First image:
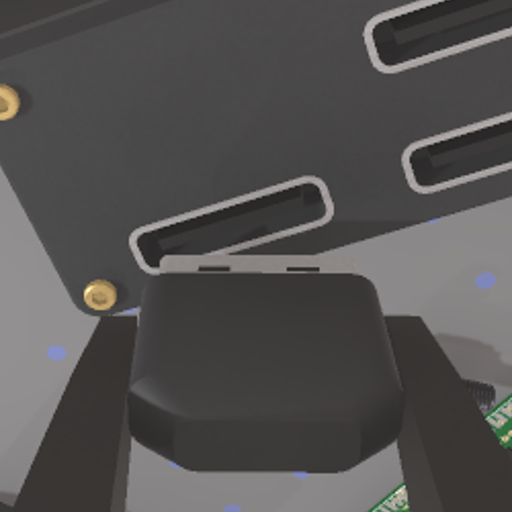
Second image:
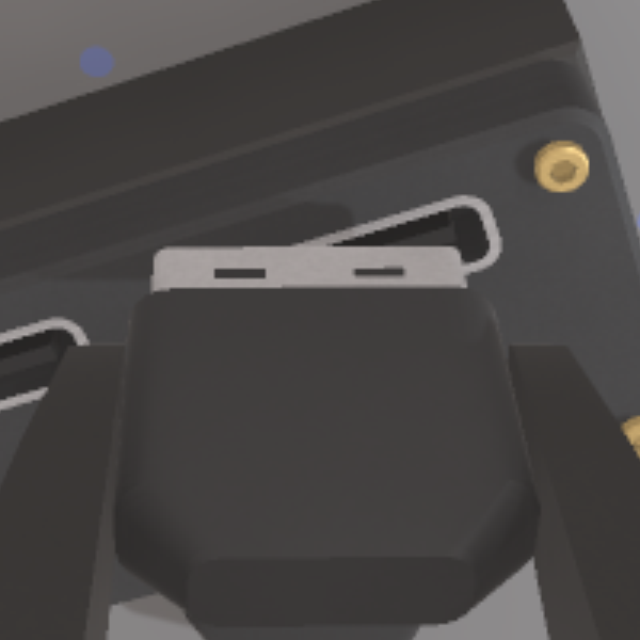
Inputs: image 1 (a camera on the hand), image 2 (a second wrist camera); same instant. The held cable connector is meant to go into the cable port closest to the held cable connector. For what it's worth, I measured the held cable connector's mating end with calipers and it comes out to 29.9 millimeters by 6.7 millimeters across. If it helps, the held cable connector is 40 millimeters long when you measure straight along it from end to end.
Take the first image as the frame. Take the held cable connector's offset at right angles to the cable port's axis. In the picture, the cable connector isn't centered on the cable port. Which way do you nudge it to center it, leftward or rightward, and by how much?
Leftward, 3.8 mm
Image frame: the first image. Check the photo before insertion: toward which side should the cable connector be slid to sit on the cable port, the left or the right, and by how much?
The left, 3.8 mm
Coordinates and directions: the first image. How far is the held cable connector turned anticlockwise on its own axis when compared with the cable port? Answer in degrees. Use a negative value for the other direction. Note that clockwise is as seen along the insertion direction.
-20
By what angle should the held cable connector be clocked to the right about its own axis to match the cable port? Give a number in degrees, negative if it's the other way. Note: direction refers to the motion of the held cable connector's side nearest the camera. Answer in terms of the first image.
-20
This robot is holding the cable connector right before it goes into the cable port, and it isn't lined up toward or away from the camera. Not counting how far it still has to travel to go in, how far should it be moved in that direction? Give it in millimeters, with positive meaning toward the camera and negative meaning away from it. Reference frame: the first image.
+4.6 mm
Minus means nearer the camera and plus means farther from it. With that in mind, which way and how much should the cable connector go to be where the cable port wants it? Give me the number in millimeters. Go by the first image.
-4.6 mm
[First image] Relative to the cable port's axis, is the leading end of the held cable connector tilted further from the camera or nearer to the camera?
further
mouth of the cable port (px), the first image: [230, 226]
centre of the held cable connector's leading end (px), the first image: [257, 273]
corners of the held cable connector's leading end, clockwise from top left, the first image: [159, 253], [356, 254], [353, 292], [160, 290]
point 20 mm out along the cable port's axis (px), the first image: [232, 301]
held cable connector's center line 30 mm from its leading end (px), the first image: [264, 395]
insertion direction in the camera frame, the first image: [0.00, -0.49, 0.87]
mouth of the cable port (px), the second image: [343, 270]
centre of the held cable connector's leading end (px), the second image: [306, 272]
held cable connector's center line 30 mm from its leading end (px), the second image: [323, 499]
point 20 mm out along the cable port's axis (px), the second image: [355, 394]
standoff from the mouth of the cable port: 6.6 mm
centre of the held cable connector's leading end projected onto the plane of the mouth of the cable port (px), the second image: [304, 235]
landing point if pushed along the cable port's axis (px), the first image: [255, 249]
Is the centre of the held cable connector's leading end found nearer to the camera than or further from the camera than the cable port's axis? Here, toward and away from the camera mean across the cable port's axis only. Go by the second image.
nearer
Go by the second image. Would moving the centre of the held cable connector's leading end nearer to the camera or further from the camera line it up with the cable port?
further
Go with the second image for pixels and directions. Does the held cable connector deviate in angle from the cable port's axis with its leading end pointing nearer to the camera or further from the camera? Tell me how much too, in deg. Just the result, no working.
nearer, 4 degrees
